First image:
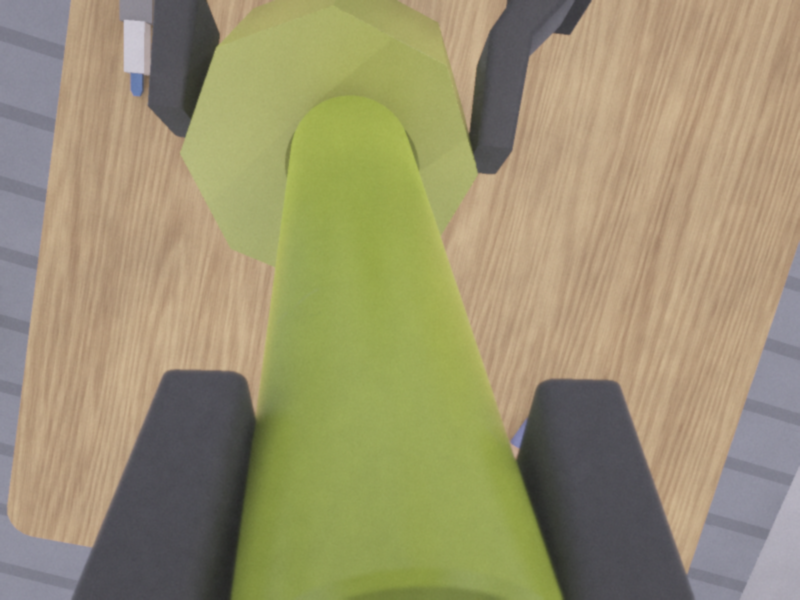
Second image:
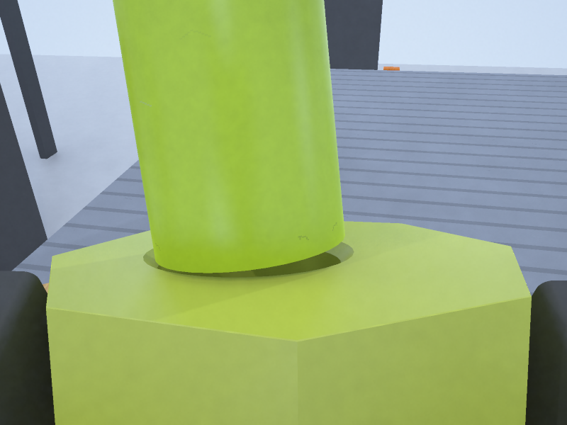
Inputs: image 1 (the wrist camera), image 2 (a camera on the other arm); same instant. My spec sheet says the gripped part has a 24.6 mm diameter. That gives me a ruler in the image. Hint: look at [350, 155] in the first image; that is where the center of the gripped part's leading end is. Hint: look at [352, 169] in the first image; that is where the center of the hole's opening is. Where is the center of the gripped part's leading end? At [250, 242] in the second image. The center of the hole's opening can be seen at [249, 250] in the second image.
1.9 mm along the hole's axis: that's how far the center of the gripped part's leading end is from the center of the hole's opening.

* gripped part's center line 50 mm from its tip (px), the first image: [361, 268]
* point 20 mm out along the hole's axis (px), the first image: [345, 211]
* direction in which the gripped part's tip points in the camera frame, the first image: [-0.09, -0.51, 0.86]
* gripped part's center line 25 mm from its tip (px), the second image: [225, 43]
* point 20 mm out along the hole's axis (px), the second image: [246, 104]
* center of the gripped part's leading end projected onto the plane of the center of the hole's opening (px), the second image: [251, 256]
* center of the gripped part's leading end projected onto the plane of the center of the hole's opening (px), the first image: [351, 151]
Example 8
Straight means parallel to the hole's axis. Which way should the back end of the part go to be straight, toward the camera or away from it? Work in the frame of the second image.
Away from the camera, by 3°.
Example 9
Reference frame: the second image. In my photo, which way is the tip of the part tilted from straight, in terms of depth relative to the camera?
Away from the camera
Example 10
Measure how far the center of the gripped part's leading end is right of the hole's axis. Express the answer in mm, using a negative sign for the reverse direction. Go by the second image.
0
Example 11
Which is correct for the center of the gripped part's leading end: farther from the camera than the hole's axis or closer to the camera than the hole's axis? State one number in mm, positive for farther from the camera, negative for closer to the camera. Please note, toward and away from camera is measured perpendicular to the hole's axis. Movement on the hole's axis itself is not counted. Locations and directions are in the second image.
-4
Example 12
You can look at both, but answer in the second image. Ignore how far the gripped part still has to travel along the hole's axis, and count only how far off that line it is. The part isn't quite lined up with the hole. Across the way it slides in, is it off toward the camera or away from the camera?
toward
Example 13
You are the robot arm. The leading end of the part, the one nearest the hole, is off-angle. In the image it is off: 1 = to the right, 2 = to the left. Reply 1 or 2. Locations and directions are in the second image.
1
